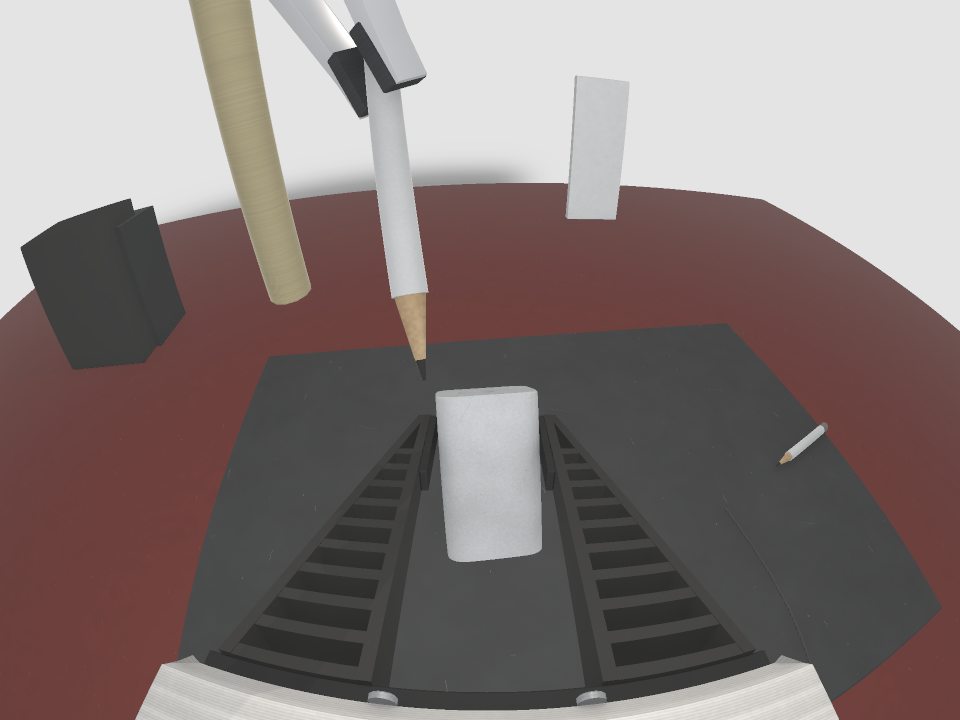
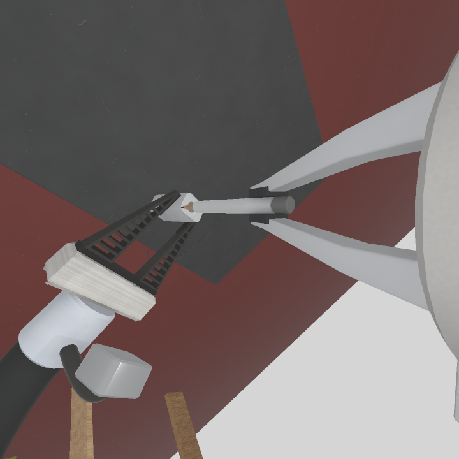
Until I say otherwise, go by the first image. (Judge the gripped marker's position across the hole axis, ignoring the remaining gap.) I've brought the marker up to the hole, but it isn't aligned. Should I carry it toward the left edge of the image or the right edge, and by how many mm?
The right edge, 17 mm
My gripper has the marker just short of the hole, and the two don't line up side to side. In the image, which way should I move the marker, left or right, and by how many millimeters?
Right, 17 mm
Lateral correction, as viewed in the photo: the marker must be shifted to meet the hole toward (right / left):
Right
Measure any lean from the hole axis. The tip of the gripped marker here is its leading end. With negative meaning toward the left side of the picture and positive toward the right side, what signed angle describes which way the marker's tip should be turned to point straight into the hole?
-6°
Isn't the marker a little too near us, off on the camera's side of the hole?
Yes
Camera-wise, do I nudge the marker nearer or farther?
farther
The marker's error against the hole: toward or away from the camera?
Toward
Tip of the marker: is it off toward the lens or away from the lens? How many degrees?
Away from the lens, 5°
